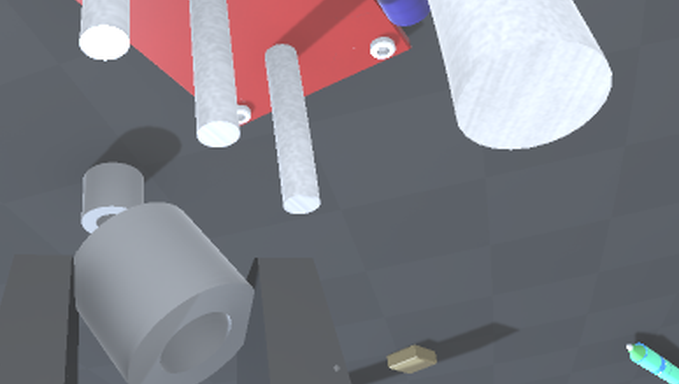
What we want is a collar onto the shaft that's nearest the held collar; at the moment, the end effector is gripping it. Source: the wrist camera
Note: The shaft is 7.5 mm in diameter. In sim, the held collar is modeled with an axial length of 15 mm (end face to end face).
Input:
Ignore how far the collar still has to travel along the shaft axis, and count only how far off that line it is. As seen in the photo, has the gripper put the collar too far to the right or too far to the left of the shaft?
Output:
It has put it too far to the right.

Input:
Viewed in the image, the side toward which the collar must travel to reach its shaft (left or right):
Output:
Left

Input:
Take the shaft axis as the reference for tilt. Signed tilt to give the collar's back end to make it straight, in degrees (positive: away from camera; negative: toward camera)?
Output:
+16°

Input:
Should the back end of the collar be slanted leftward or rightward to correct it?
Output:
It should be slanted leftward.
